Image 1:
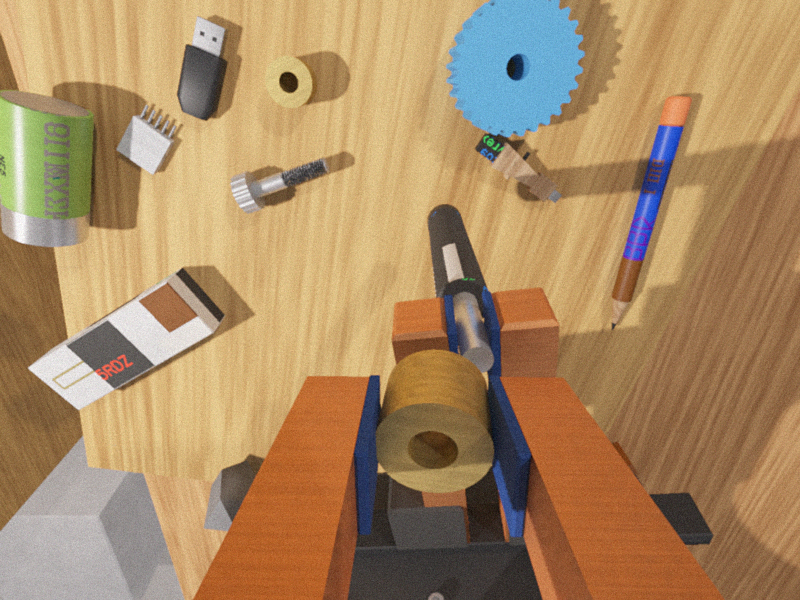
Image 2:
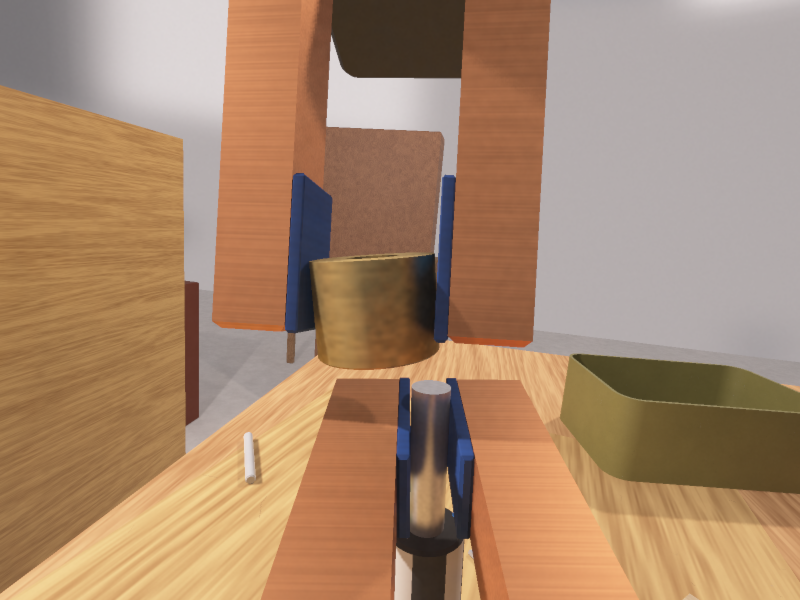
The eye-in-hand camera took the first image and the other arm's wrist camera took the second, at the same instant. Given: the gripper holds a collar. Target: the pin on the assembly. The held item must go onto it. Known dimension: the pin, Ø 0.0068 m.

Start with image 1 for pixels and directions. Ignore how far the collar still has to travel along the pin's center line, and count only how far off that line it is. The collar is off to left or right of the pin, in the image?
Left
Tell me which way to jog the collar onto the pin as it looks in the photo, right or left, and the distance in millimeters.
Right, 9 millimeters
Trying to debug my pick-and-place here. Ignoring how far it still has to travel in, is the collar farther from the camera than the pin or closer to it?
Farther
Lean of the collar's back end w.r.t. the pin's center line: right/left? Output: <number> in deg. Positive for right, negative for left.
-5
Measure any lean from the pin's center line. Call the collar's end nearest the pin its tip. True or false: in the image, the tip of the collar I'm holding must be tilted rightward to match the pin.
False
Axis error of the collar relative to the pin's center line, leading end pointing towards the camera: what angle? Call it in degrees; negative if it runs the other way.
-1
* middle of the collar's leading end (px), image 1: x=436, y=391
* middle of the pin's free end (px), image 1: x=477, y=360
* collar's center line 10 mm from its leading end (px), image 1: x=434, y=426
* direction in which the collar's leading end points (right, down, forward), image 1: [0.12, -0.44, 0.89]
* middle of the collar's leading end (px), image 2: x=379, y=351
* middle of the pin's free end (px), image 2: x=431, y=386
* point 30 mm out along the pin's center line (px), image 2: x=438, y=209
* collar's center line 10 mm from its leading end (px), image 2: x=374, y=292
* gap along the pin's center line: 7 mm
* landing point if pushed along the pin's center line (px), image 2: x=378, y=389
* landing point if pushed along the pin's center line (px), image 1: x=435, y=372
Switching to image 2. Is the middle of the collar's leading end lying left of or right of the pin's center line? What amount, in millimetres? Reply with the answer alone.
9 mm left
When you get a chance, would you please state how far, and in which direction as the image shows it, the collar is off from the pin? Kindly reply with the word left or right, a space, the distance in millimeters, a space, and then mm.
left 9 mm
